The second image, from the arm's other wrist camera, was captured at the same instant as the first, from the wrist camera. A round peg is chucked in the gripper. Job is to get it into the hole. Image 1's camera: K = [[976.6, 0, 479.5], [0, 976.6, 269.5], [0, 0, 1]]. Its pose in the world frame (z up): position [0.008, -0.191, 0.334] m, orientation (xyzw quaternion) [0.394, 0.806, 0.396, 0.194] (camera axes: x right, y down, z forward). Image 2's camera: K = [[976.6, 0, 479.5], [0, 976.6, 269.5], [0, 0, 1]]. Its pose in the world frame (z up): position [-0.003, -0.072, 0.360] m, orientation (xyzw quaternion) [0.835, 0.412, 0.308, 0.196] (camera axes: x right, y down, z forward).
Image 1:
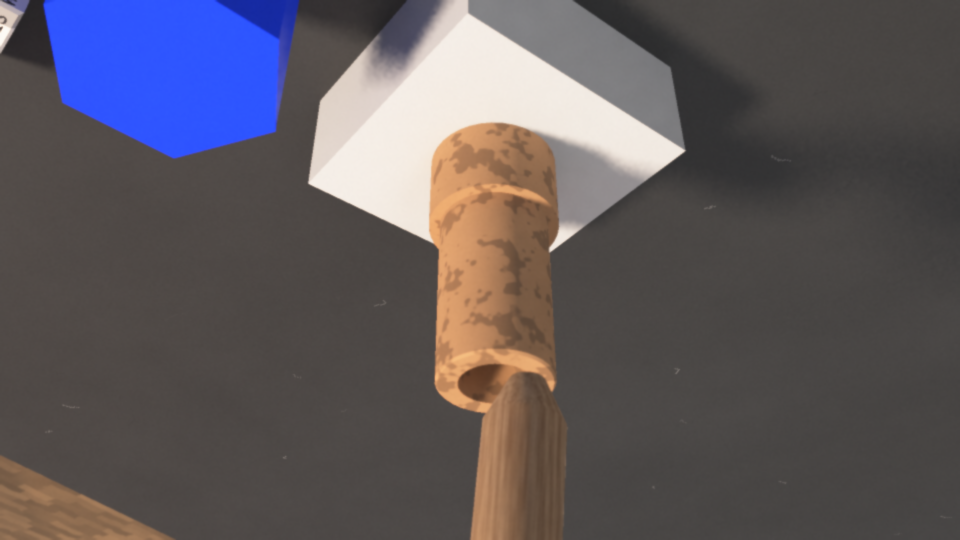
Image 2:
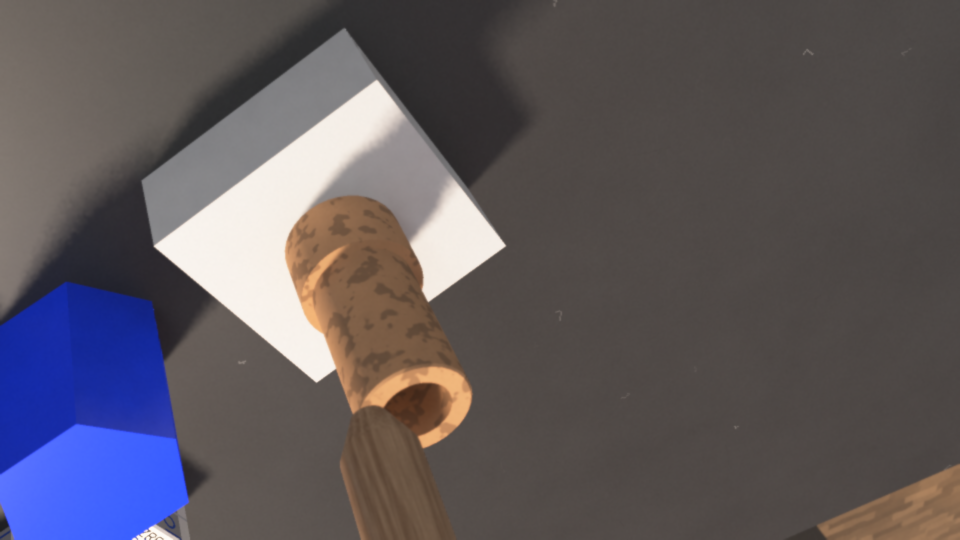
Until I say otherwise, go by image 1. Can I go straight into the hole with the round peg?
Not yet. Tilt the round peg's back end 5° right, pivoting on its tip. Move the round peg 5 mm left and 12 mm away from the camera. Then slide it straight in.
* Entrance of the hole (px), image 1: x=495, y=384
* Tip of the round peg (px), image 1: x=527, y=381
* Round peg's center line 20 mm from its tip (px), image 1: x=518, y=508
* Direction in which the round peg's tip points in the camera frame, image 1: [0.09, -0.80, 0.60]
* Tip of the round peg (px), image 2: x=368, y=417
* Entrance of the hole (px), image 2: x=416, y=410
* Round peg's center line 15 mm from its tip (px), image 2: x=394, y=498
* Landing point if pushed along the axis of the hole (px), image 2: x=356, y=387
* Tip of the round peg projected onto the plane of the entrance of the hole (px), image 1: x=526, y=343
